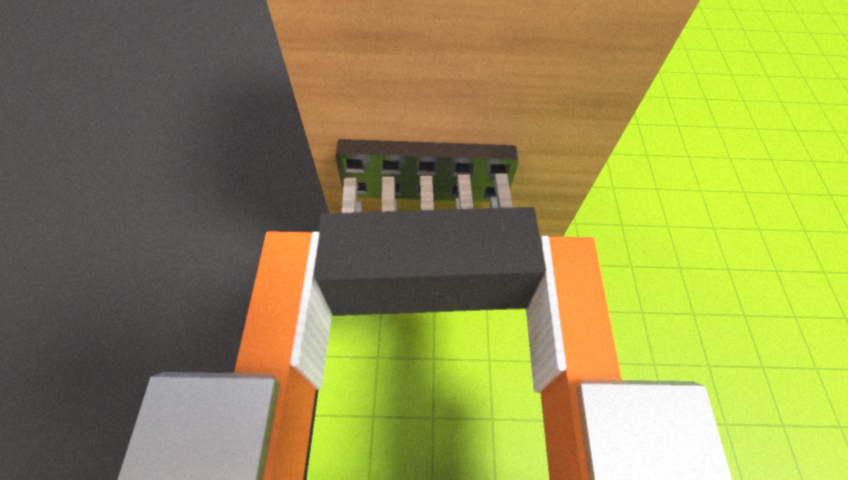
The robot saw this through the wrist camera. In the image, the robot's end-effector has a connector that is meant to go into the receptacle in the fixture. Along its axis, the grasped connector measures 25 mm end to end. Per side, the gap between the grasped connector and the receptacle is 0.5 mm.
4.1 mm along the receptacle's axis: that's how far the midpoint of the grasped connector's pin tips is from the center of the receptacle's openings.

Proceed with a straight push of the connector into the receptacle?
Not yet. Swing the connector's tail end 3° left, pivoting on its leading end. Move the connector 1 mm away from the camera. Then slide it straight in.
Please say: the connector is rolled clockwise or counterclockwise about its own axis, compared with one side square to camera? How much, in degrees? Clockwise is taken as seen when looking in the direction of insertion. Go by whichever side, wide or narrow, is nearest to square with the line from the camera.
Clockwise, 2°
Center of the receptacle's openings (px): (426, 179)
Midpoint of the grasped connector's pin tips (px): (426, 191)
